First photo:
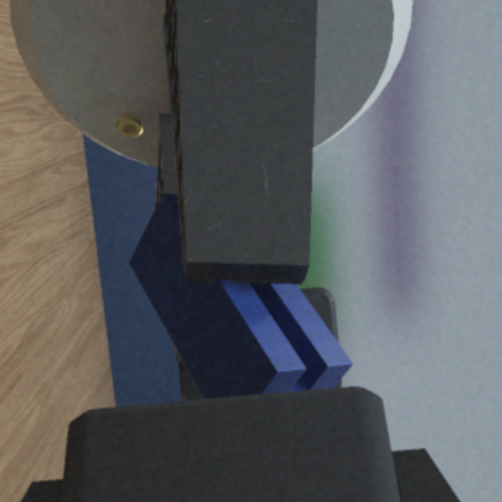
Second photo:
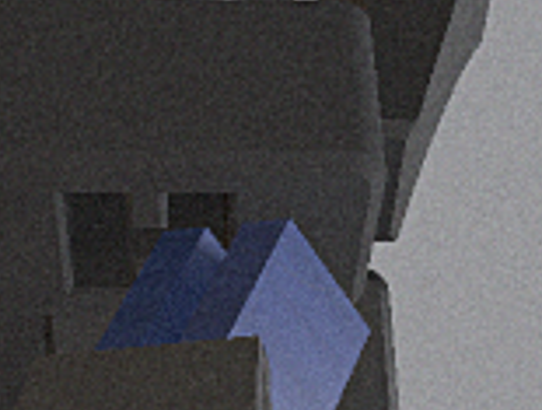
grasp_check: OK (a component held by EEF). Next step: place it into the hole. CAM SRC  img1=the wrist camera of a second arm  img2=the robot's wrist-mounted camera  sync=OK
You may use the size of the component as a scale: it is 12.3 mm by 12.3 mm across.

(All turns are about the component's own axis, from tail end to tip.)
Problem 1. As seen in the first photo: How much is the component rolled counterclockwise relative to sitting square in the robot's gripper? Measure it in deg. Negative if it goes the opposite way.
-25.5
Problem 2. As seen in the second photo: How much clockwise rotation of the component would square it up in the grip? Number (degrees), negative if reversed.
25.5
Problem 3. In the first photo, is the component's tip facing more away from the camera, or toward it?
Toward
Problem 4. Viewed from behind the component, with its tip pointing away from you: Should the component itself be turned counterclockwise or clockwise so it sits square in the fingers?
Clockwise
